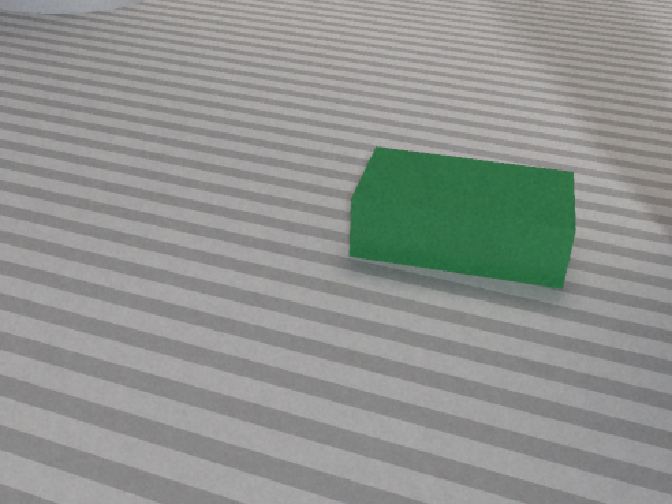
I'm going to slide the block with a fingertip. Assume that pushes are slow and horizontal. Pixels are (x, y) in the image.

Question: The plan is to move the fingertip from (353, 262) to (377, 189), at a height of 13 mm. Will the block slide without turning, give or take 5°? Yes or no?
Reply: No
